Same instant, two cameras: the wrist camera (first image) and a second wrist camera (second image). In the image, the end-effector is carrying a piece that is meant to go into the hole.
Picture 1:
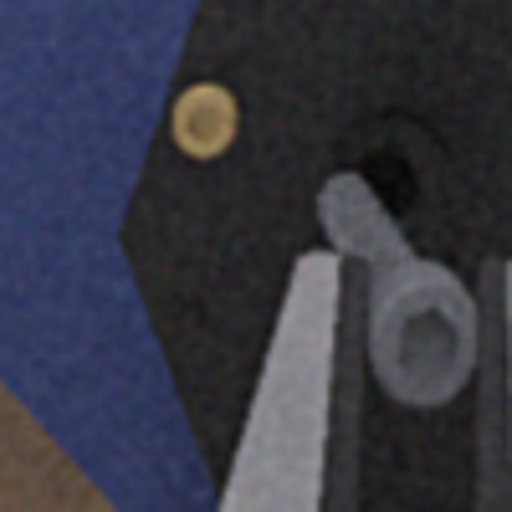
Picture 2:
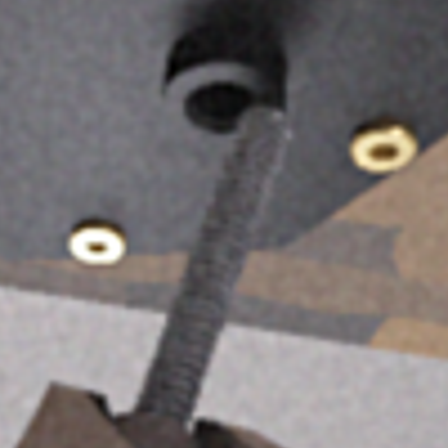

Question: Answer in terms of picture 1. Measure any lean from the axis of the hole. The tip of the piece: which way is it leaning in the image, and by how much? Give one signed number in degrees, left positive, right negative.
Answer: 12°
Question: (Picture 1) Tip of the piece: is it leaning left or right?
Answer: Left.
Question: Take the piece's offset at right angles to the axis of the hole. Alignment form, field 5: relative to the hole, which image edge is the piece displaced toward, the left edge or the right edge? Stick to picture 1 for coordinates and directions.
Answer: Left edge
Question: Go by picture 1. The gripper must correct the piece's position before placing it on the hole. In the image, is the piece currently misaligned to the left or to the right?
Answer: To the left
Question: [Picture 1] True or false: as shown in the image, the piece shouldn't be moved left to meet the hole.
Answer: True
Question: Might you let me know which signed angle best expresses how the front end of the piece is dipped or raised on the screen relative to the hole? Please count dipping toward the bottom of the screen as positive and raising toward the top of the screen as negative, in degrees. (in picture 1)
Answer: +3°
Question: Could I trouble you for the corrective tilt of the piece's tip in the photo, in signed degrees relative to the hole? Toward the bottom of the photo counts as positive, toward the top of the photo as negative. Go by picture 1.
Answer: -3°
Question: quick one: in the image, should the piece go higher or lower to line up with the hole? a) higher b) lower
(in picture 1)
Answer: a
